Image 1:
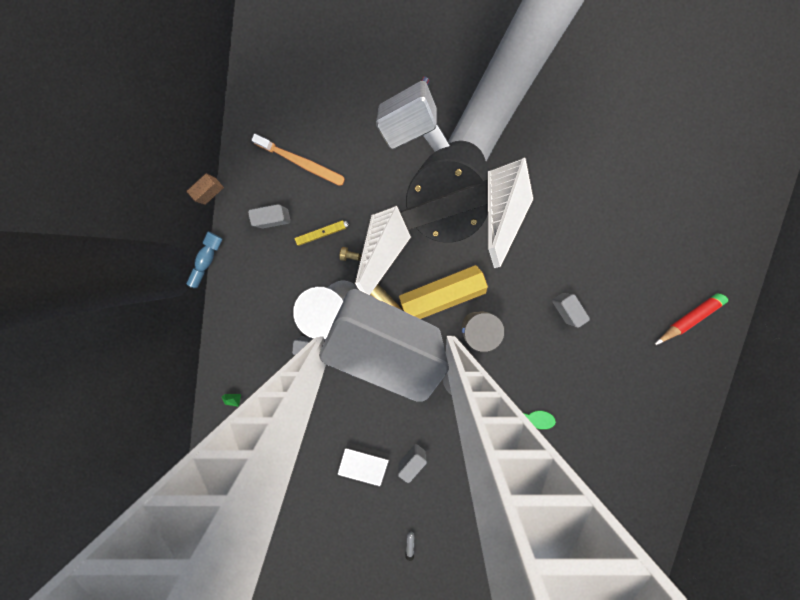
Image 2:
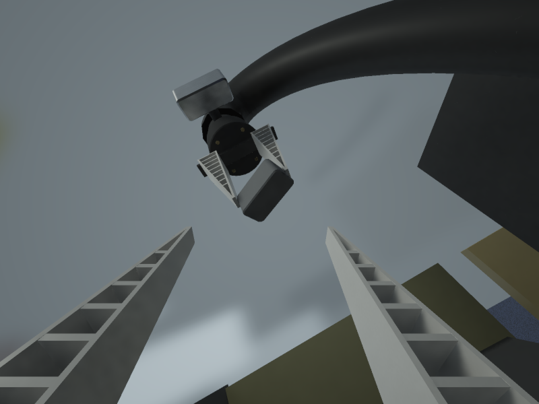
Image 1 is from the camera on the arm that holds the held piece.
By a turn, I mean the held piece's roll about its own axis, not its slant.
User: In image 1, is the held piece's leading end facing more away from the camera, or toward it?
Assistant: away
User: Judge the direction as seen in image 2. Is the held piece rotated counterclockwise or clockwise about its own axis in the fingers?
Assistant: counterclockwise
